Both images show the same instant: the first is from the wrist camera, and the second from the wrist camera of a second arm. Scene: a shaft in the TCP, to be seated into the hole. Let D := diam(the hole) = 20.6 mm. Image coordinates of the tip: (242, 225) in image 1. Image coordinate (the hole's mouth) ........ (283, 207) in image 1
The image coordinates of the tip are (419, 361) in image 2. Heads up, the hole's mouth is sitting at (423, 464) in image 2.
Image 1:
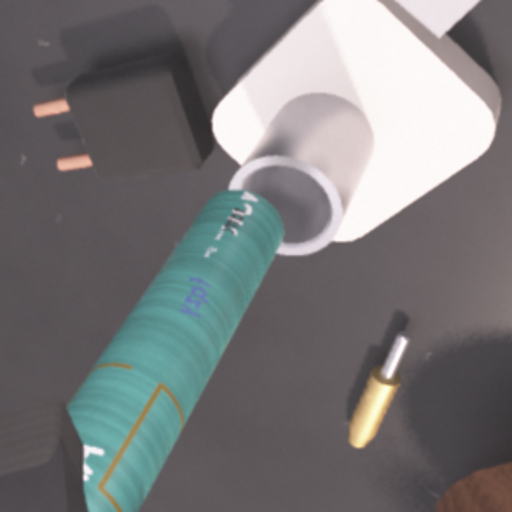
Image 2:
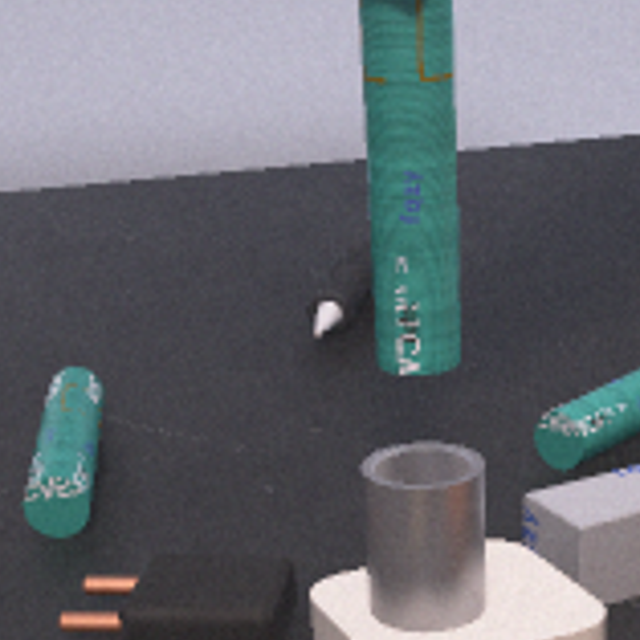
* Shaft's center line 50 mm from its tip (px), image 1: (143, 386)
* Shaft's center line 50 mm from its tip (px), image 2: (409, 101)
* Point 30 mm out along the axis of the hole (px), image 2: (417, 322)
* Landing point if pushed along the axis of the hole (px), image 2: (422, 451)
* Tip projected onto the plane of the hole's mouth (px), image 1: (270, 178)
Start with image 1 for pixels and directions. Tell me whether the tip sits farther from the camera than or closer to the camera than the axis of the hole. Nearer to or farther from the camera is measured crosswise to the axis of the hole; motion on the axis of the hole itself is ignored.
Closer
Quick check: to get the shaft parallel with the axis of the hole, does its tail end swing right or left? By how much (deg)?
0°
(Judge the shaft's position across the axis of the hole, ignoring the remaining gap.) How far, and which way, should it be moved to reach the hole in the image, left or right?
5.6 mm right
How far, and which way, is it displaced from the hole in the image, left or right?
5.6 mm left
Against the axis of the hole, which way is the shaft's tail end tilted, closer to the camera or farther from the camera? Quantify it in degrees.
0°
